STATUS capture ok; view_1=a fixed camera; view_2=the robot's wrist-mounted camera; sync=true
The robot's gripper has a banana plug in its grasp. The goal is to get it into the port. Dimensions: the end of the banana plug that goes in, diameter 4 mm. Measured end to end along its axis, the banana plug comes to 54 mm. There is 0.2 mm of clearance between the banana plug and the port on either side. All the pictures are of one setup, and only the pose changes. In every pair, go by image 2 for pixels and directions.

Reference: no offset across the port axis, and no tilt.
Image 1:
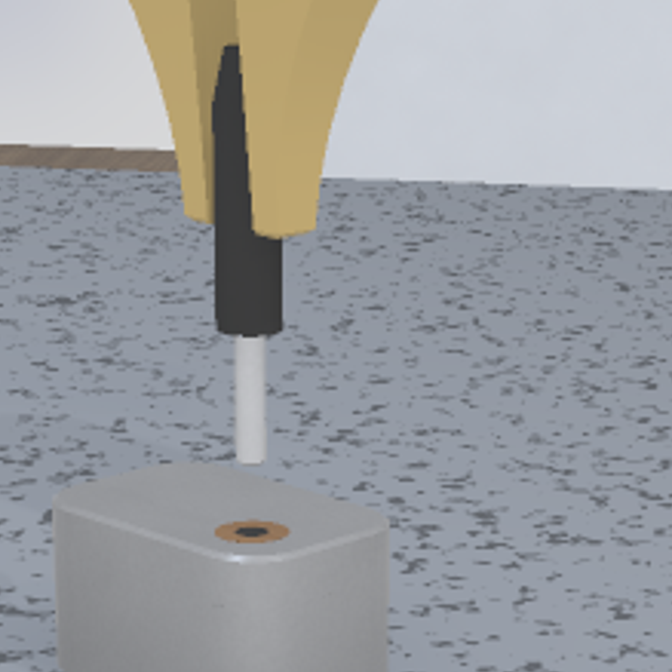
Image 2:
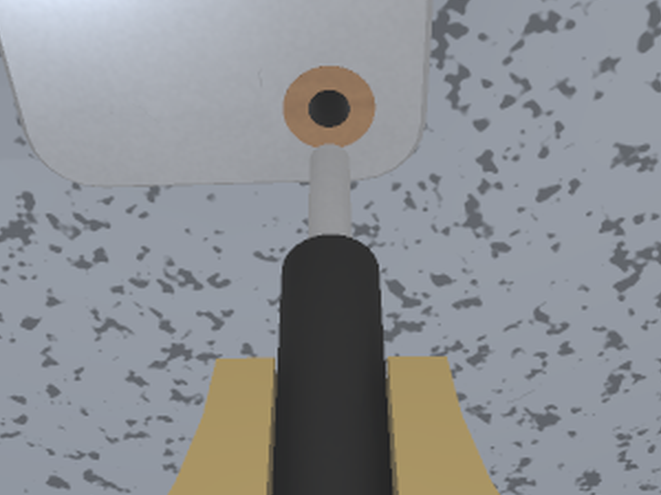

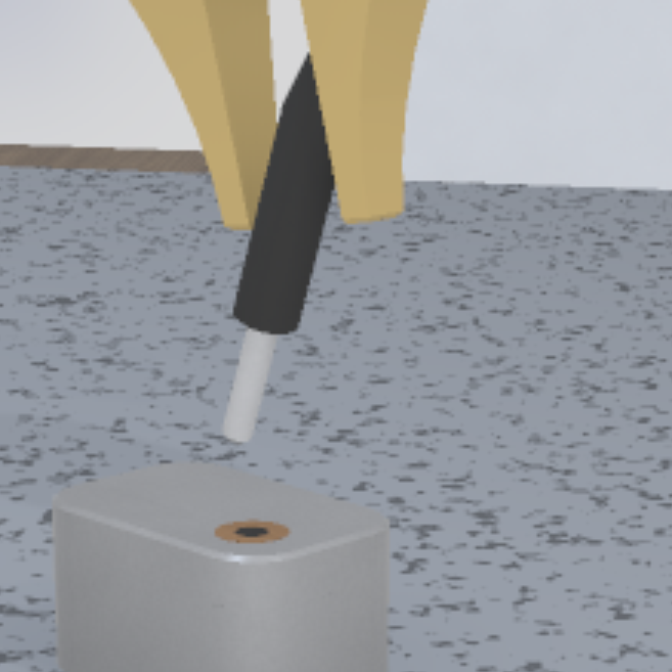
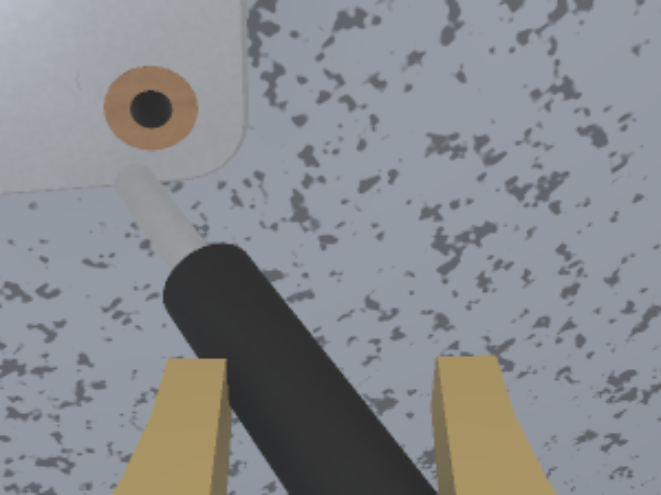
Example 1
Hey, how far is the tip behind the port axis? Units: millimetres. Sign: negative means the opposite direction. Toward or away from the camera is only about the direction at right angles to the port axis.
0
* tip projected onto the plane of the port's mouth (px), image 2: (125, 111)
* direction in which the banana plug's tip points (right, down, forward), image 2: [-0.48, -0.65, 0.59]

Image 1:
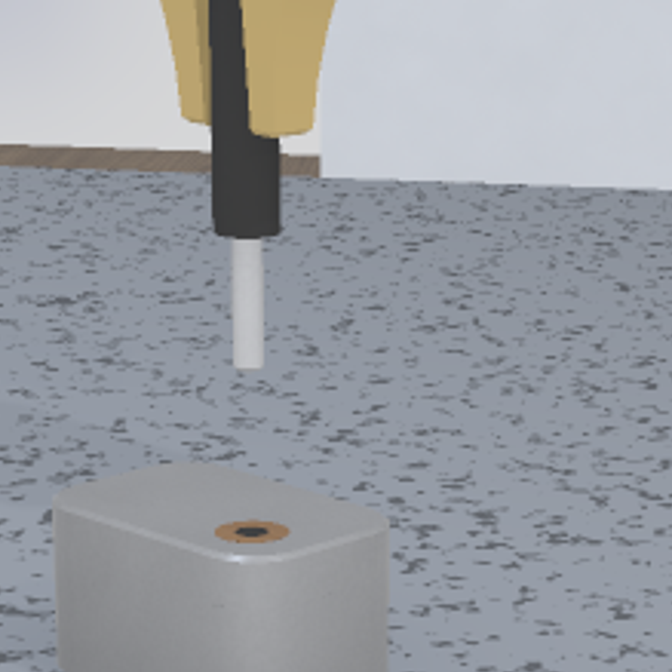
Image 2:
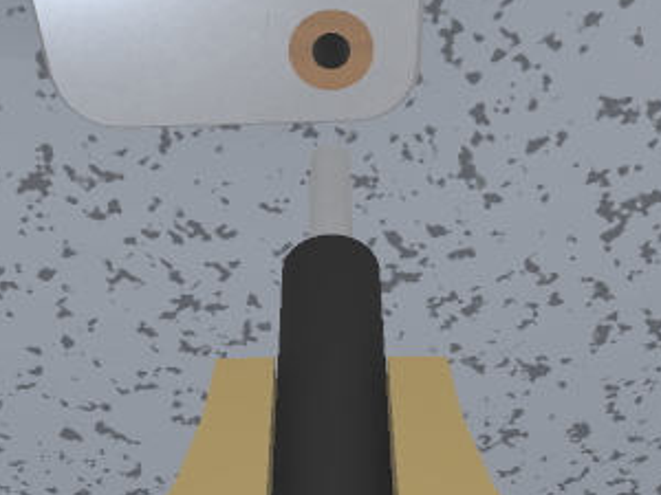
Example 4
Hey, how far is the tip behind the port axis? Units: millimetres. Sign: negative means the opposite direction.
0
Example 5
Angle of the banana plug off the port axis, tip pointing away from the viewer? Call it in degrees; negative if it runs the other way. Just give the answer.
0.0
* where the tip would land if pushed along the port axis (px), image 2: (329, 51)
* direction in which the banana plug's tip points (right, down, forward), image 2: [0.01, -0.74, 0.68]

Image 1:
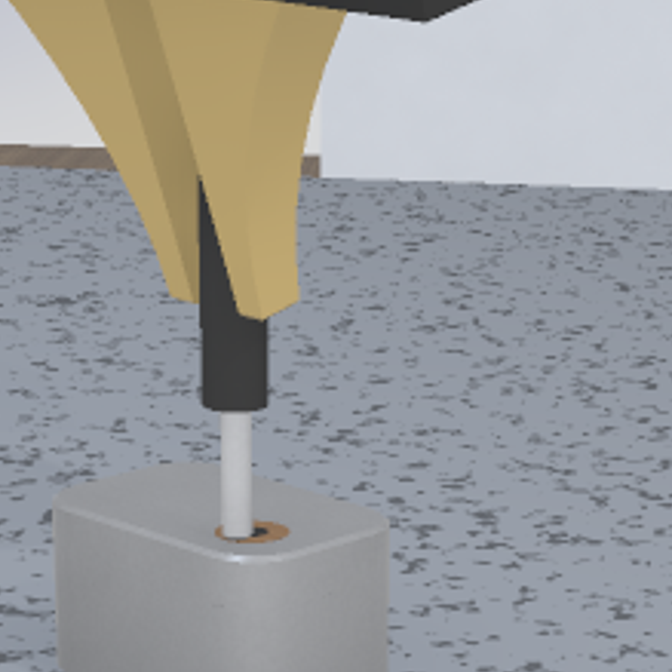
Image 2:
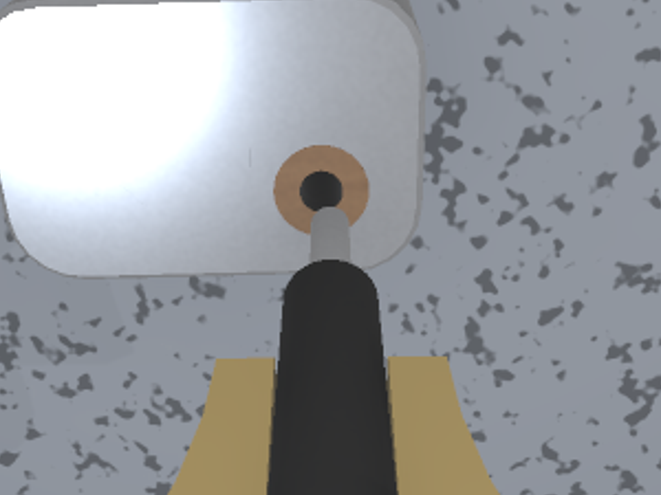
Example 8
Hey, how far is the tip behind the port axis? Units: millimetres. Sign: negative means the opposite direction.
+3
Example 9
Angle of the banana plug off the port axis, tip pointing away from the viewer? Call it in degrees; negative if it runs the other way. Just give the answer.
0.0
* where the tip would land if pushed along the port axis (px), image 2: (330, 221)
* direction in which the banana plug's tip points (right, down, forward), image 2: [0.02, -0.56, 0.83]
